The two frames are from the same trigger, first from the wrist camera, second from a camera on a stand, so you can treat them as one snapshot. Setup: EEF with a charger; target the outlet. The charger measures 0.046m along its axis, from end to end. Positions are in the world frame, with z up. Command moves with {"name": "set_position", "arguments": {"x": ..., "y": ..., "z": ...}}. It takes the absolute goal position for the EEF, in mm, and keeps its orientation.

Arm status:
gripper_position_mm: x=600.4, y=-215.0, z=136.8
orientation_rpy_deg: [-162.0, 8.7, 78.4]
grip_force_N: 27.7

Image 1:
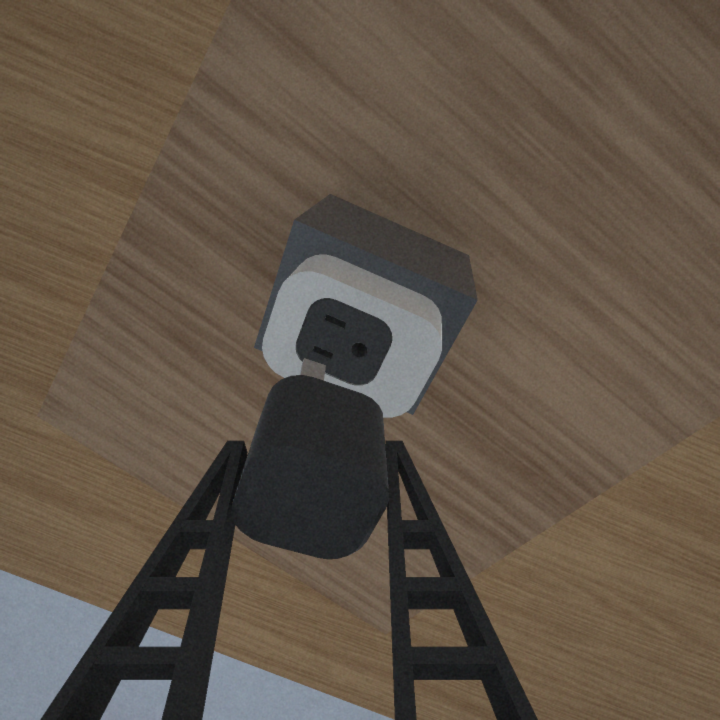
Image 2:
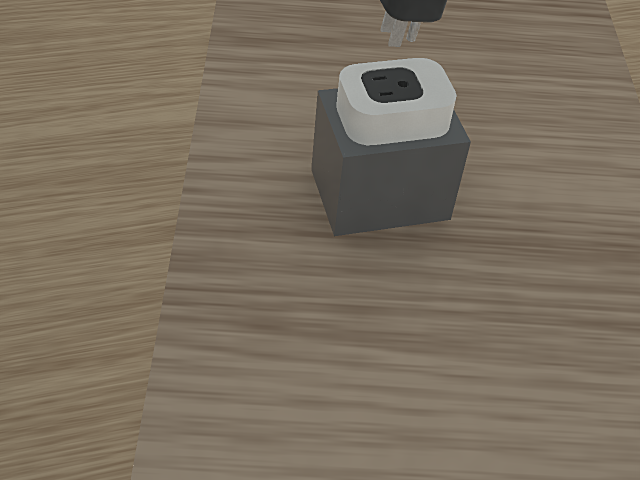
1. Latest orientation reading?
[-162.0, 8.7, 78.4]
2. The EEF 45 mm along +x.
{"name": "set_position", "arguments": {"x": 645.4, "y": -215.0, "z": 136.8}}
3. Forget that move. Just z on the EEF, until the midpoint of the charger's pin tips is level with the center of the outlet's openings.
{"name": "set_position", "arguments": {"x": 600.4, "y": -215.0, "z": 108.4}}
